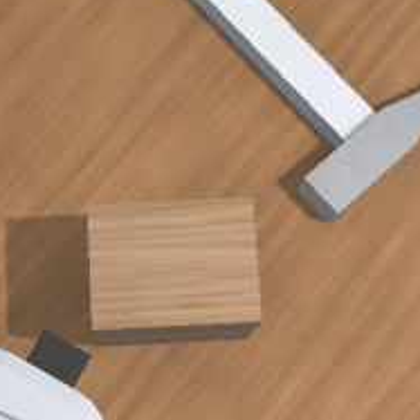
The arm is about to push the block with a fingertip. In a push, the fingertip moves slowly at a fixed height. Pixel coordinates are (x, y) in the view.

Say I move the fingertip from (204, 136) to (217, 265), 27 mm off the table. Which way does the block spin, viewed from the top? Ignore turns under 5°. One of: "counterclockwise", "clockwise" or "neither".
clockwise
